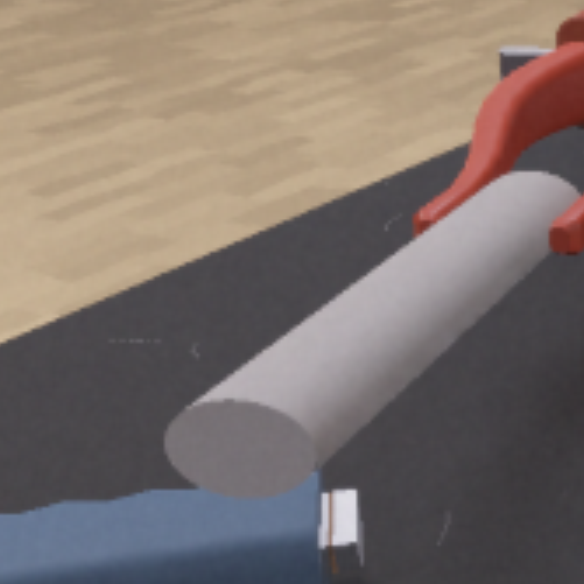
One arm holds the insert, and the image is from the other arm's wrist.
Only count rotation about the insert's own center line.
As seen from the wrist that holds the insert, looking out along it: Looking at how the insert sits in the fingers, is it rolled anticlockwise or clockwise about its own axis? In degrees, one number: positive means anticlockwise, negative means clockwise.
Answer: -4
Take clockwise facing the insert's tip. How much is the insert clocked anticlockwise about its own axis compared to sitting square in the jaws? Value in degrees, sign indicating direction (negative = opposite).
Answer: +4
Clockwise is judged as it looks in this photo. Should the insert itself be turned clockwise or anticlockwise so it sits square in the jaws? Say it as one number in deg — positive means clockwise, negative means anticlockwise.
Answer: +4
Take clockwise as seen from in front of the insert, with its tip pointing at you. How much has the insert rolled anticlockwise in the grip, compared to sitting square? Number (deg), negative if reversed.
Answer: +4
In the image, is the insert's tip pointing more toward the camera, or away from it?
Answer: Toward
